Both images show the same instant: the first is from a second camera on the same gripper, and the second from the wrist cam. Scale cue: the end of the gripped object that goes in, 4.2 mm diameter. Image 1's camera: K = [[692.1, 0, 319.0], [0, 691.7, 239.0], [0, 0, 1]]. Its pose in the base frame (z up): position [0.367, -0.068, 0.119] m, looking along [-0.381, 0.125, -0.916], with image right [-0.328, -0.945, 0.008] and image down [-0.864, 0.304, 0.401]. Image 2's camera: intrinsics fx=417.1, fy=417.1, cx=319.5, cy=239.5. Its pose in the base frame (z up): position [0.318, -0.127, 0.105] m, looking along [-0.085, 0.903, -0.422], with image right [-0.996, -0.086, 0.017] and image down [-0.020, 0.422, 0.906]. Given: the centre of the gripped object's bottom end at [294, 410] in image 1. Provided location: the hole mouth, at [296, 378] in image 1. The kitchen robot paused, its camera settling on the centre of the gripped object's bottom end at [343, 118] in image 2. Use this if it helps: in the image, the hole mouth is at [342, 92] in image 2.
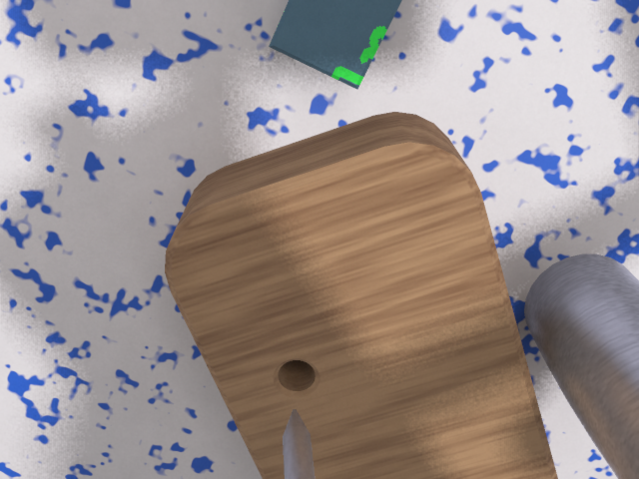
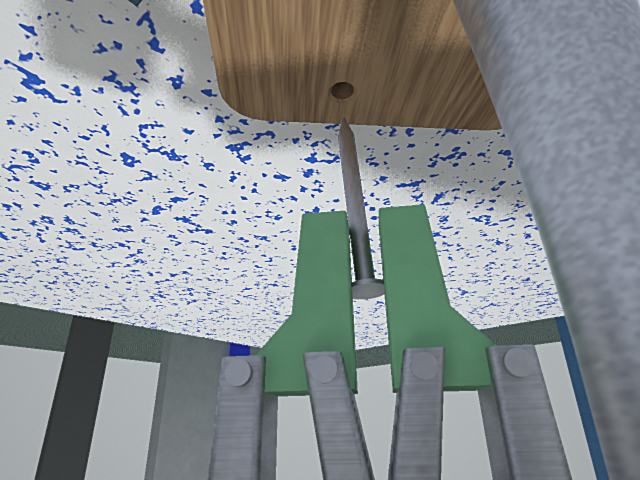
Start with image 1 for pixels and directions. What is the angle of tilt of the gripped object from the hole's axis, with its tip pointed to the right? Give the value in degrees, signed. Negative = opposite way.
-4
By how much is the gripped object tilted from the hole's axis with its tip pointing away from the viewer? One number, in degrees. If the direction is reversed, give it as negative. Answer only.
-1
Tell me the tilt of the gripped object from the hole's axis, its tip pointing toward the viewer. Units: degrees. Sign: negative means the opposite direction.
1
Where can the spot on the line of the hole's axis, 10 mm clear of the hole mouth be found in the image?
[295, 416]
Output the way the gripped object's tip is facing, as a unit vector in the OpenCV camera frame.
[-0.08, -0.42, 0.90]
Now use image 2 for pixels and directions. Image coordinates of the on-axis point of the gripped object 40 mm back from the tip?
[361, 253]
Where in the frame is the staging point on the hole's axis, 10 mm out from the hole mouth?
[344, 121]
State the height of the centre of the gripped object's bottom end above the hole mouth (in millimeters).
8.6 mm
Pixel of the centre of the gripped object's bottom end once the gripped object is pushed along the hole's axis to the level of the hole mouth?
[342, 93]
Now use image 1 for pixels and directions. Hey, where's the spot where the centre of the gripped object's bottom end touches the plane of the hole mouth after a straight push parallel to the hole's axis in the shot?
[295, 378]
